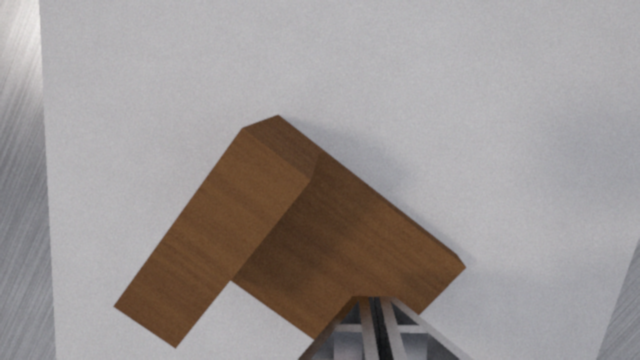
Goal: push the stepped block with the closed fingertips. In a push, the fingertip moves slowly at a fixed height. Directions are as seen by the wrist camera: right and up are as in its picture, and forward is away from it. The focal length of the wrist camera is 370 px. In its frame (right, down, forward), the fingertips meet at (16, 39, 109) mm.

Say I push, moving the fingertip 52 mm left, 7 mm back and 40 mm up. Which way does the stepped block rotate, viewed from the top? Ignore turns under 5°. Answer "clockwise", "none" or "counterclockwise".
counterclockwise

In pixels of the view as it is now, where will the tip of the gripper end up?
(188, 176)

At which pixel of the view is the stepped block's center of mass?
(285, 237)
